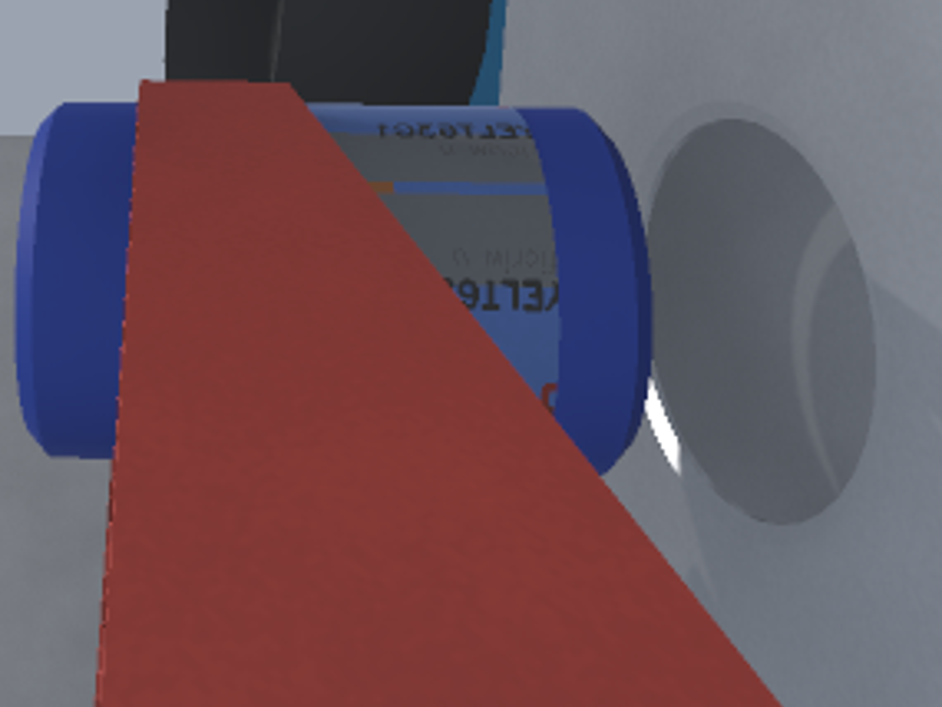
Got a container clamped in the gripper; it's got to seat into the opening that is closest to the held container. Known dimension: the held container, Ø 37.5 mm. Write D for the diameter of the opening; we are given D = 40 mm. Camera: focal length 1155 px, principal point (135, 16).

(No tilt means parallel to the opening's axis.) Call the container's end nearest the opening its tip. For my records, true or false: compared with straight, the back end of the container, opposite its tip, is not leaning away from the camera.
False
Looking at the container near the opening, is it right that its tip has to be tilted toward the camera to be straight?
No
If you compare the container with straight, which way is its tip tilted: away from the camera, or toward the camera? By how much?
Toward the camera, 10 degrees
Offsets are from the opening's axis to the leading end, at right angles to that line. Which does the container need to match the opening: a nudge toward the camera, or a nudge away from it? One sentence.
It needs a nudge toward the camera.
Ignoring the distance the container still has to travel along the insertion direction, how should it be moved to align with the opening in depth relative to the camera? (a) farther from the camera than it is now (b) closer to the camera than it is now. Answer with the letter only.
b
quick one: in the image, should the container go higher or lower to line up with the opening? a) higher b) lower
b
